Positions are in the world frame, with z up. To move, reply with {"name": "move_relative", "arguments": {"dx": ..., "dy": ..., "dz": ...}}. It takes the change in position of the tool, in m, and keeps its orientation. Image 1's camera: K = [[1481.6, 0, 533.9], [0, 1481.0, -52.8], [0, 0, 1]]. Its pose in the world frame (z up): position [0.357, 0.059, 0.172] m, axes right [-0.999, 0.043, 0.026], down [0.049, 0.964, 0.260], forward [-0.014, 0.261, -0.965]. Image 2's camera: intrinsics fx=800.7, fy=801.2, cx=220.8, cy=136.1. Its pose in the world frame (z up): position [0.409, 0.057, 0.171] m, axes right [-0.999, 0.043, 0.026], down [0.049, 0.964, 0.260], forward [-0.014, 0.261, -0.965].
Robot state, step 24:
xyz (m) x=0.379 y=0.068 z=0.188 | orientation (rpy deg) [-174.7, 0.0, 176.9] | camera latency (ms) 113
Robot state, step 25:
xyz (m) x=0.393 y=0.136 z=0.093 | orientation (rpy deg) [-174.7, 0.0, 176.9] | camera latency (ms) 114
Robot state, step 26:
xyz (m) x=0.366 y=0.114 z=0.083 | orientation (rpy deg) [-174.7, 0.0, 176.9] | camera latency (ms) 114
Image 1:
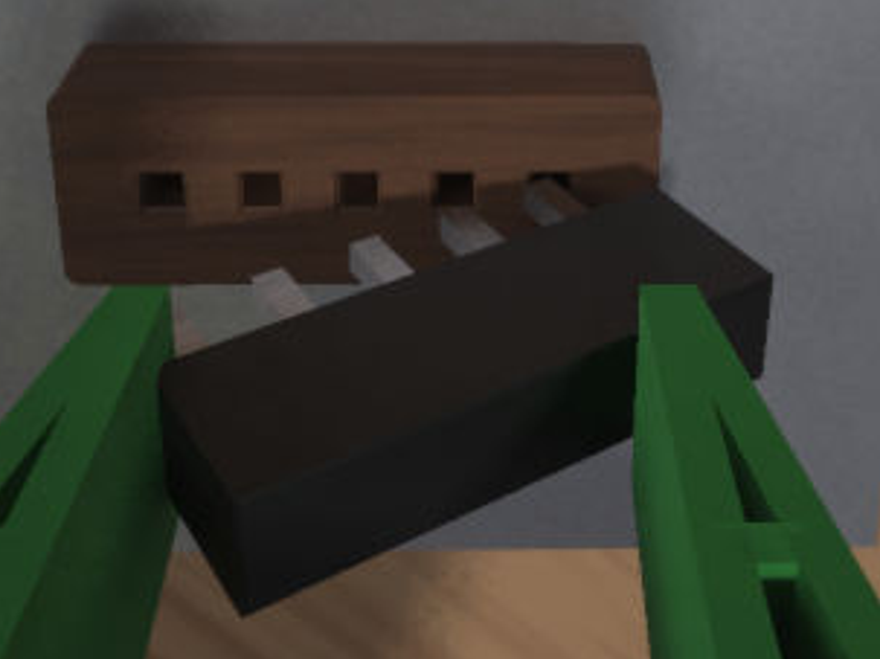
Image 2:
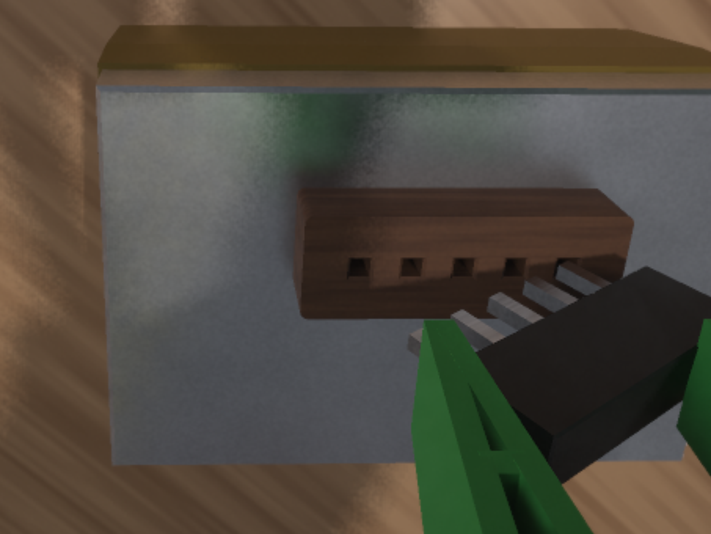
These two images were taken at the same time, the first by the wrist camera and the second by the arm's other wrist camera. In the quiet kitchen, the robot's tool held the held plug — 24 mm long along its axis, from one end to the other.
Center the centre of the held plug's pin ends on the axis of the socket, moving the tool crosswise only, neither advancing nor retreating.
{"name": "move_relative", "arguments": {"dx": 0.001, "dy": 0.000, "dz": 0.000}}

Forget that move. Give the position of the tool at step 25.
x=0.393 y=0.136 z=0.093

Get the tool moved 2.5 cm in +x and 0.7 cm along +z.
{"name": "move_relative", "arguments": {"dx": 0.025, "dy": 0.000, "dz": 0.007}}
